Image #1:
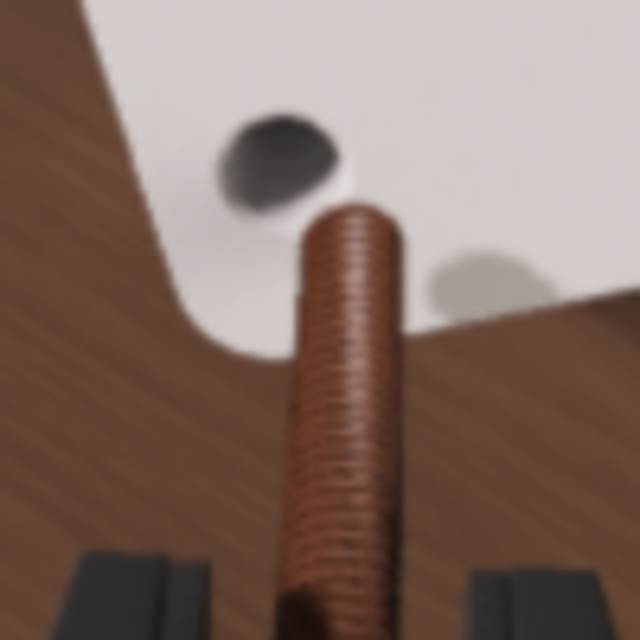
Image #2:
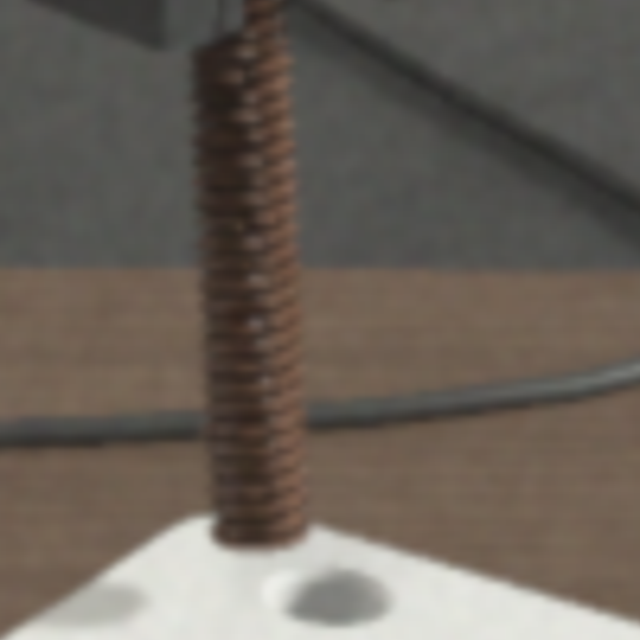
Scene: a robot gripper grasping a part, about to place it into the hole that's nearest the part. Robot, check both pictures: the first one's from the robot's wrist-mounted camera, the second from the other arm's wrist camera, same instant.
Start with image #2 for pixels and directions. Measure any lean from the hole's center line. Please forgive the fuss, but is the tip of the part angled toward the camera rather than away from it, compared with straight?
Yes
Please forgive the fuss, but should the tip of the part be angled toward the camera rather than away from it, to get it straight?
No
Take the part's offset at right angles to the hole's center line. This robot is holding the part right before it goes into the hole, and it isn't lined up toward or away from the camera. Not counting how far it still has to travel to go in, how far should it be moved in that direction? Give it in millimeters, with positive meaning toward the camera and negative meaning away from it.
-2.1 mm
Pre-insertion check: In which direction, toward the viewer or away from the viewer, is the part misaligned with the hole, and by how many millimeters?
Toward the viewer, 2.1 mm
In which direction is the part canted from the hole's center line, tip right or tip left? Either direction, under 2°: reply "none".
Right
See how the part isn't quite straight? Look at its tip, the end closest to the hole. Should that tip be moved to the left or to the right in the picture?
Left
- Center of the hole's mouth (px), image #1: (283, 173)
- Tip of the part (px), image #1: (353, 241)
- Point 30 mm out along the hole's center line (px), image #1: (265, 391)
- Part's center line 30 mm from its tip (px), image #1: (341, 533)
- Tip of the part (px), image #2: (260, 538)
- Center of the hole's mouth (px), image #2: (328, 595)
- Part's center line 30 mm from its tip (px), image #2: (242, 149)
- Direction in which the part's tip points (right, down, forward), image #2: [0.05, 0.98, 0.21]
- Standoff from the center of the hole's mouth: 5.3 mm
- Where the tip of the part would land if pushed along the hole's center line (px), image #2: (255, 602)
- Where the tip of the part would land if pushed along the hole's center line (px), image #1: (354, 205)
